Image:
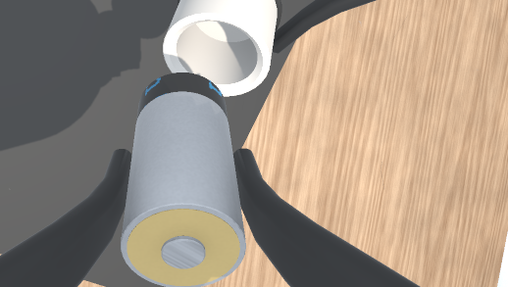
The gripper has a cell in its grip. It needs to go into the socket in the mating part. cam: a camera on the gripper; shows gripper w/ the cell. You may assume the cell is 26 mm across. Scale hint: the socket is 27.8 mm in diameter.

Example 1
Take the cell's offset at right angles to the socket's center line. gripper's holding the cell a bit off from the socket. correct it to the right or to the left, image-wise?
to the right
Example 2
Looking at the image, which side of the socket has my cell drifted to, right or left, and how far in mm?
Left, 5.4 mm
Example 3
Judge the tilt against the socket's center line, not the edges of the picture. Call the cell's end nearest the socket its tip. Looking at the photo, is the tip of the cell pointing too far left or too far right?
It's pointing too far left.
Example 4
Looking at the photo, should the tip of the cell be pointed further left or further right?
It should be pointed further right.
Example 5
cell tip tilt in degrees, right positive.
-11
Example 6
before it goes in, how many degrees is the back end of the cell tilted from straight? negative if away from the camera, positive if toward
+14°
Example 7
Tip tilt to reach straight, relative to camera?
14° toward the camera.
